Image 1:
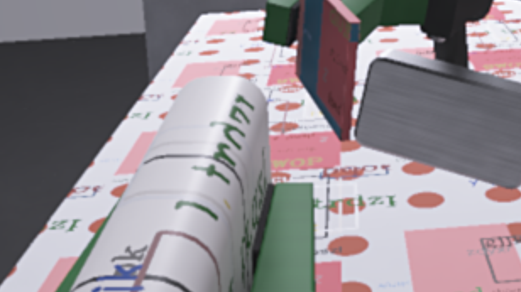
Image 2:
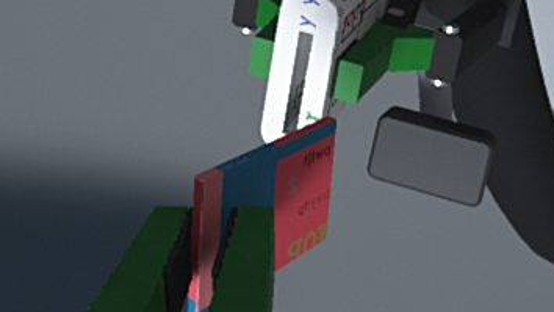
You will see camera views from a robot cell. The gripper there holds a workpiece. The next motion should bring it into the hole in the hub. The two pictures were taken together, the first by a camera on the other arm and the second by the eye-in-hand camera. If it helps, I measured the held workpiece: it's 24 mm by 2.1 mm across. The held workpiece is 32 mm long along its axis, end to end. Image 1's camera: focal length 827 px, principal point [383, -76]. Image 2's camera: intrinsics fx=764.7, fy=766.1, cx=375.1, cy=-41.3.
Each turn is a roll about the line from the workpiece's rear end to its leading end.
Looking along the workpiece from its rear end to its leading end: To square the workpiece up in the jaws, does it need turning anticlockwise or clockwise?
anticlockwise

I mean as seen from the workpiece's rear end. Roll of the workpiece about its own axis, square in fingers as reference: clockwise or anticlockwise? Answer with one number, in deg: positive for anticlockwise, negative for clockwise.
-6
